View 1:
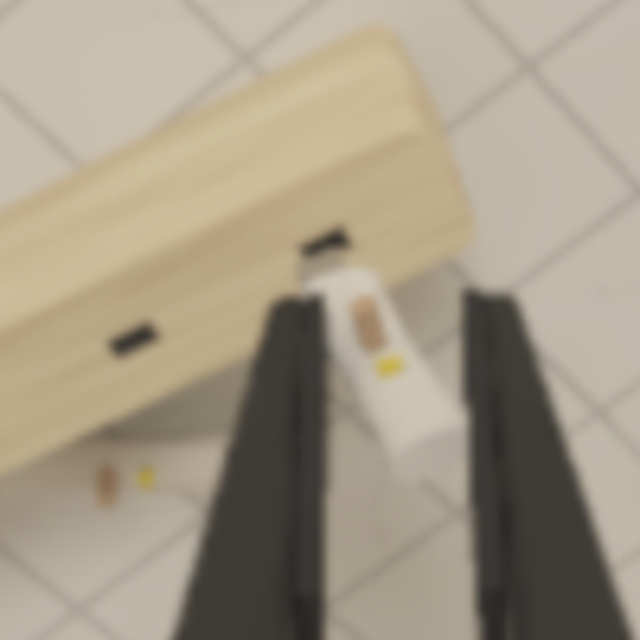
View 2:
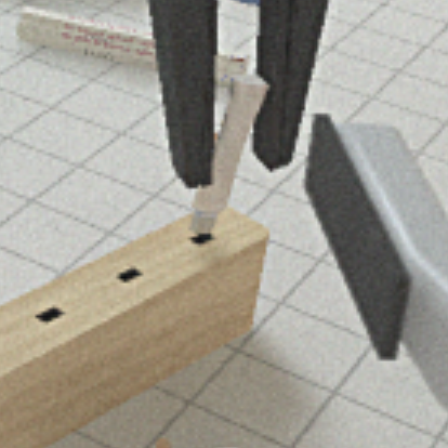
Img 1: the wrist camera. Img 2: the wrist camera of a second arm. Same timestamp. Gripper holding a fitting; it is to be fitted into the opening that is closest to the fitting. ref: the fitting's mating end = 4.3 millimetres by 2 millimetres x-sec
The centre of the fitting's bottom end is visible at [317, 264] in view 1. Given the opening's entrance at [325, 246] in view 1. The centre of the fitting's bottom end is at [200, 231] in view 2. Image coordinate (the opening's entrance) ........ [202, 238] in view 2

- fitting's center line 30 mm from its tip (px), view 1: [427, 437]
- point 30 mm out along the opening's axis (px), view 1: [367, 435]
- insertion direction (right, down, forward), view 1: [-0.12, -0.58, 0.81]
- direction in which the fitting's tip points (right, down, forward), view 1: [-0.32, -0.53, 0.79]
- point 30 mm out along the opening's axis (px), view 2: [224, 102]
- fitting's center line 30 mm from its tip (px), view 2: [248, 91]
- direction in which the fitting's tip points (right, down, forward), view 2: [-0.24, 0.89, 0.38]
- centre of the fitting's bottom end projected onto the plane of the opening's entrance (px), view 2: [198, 240]
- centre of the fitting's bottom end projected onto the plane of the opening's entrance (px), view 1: [314, 252]

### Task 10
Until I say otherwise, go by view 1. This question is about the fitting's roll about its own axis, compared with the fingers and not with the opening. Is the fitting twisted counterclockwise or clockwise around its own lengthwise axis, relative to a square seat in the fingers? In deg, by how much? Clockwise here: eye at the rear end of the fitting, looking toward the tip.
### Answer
Hard to tell from this view: probably between 3° counterclockwise and 42° counterclockwise. I'd look again from closer, or from another side.

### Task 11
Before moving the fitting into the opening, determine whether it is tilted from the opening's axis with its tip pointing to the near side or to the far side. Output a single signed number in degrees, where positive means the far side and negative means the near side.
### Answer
0

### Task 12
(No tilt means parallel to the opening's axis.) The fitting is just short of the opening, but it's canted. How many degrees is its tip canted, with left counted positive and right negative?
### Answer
+12°

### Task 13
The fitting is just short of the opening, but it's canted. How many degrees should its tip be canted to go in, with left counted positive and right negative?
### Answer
-12°

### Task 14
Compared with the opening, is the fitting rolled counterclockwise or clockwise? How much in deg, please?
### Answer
Hard to tell from this view: probably between 30° clockwise and 9° counterclockwise. I'd look again from closer, or from another side.
